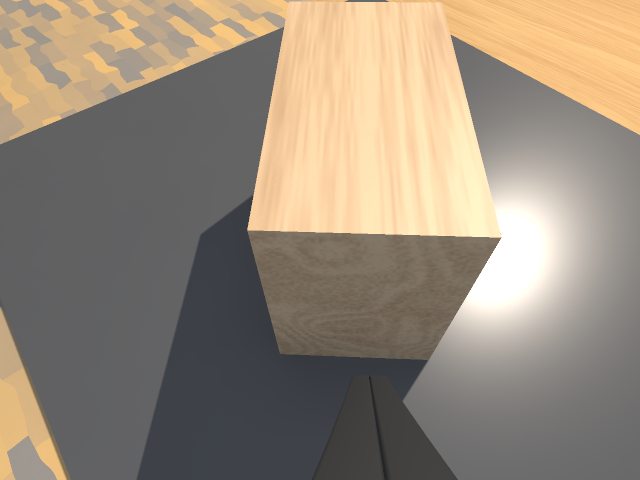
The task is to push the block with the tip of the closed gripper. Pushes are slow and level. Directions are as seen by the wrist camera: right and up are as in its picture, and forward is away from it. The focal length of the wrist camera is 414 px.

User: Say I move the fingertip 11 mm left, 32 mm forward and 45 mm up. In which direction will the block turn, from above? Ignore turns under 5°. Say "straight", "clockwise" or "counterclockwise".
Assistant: clockwise

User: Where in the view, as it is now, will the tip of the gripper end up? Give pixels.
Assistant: [323, 220]
